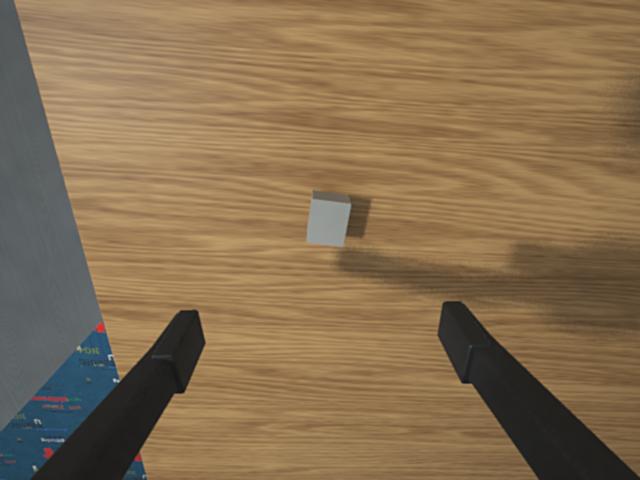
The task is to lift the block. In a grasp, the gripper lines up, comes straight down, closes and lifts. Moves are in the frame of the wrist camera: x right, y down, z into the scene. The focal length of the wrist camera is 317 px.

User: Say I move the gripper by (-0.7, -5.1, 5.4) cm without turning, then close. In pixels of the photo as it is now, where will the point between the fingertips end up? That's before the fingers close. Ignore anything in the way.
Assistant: (310, 218)

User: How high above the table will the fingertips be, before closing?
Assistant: 2.3 cm

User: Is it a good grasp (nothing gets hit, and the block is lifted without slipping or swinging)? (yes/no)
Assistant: no

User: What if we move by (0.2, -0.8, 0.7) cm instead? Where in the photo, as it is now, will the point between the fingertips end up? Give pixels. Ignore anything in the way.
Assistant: (326, 301)

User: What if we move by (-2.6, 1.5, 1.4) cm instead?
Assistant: (269, 346)

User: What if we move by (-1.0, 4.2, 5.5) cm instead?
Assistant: (305, 366)

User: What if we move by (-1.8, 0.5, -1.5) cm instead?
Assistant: (277, 345)
